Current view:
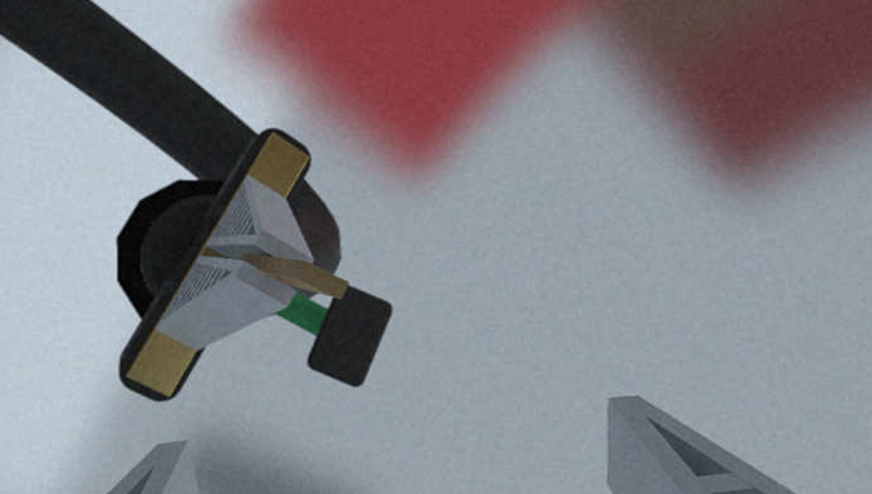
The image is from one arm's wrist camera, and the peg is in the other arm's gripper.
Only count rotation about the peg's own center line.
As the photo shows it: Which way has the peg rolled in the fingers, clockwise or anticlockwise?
anticlockwise
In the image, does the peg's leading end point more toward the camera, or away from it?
toward
